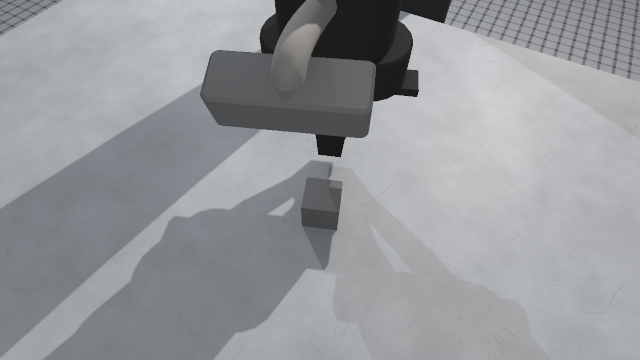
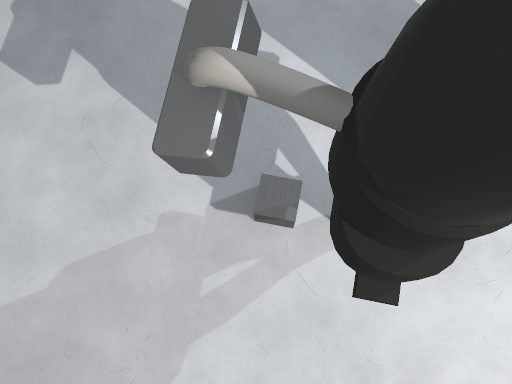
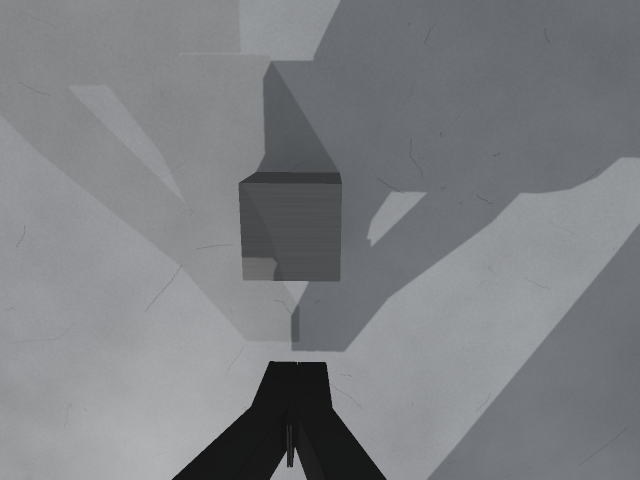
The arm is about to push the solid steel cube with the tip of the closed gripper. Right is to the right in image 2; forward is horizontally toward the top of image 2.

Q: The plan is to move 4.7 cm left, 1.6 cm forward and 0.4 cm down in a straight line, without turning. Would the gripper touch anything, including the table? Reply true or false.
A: true
